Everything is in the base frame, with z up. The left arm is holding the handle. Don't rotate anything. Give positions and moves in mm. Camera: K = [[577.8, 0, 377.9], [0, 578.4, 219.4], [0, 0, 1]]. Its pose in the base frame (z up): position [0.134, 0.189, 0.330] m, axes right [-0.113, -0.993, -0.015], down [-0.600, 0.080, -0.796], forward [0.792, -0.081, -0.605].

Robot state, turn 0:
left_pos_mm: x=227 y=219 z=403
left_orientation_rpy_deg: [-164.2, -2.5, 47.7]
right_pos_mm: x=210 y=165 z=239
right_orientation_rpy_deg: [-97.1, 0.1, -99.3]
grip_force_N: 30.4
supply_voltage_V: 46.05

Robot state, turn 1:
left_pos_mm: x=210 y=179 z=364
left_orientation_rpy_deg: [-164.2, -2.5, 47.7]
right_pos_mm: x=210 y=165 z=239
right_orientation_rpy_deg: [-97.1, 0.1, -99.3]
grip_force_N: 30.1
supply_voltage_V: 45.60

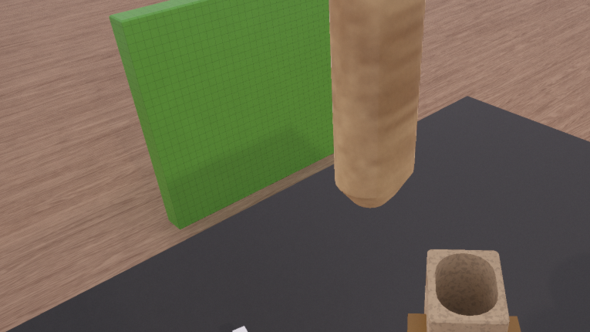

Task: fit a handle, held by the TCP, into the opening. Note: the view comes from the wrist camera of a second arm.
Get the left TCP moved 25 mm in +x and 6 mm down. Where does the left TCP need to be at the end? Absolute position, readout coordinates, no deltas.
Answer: x=235 y=179 z=358
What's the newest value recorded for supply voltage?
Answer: 45.60 V
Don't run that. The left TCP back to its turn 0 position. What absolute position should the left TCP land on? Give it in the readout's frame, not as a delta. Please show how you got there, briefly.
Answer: Now at x=210 y=179 z=364
Move by x=17 y=40 z=39
x: 210 + 17 = 227
y: 179 + 40 = 219
z: 364 + 39 = 403
Answer: x=227 y=219 z=403
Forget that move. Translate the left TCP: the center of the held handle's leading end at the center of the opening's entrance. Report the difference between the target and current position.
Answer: x=-4 y=-16 z=-19
